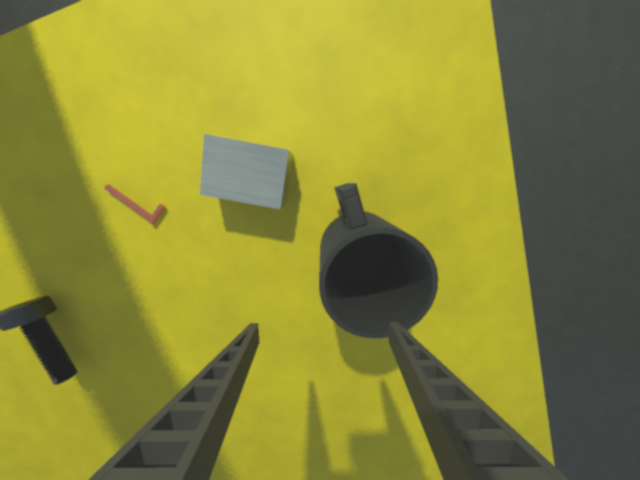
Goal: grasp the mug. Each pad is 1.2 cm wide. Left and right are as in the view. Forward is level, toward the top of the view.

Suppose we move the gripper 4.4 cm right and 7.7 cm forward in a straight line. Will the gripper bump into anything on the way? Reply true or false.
false
